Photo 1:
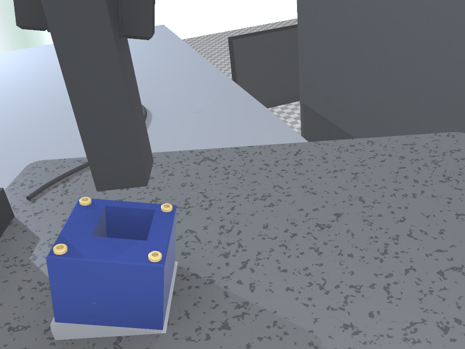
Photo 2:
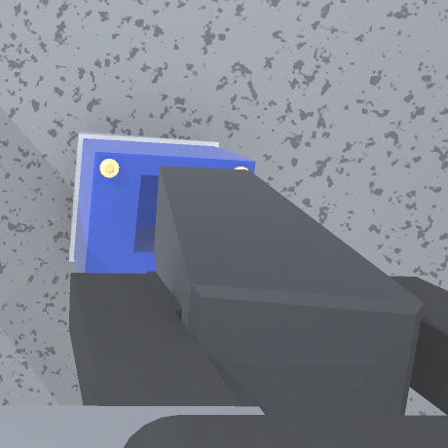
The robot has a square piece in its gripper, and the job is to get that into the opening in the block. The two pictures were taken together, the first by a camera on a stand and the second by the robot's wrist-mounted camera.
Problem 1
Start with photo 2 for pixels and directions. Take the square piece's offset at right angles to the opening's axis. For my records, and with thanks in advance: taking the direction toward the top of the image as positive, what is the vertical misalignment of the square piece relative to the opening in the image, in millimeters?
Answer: +9 mm
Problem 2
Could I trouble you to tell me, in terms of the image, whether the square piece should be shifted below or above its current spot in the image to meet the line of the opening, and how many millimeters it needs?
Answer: Below, 9 mm
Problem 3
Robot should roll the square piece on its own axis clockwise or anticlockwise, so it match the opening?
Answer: clockwise
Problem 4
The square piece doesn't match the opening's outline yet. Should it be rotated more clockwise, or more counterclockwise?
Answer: It should be rotated more clockwise.
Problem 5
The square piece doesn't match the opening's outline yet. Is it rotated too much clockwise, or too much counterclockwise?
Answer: It's rotated too much counterclockwise.
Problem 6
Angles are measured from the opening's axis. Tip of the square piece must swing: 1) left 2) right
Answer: 1
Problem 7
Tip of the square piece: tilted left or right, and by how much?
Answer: Right by 11°
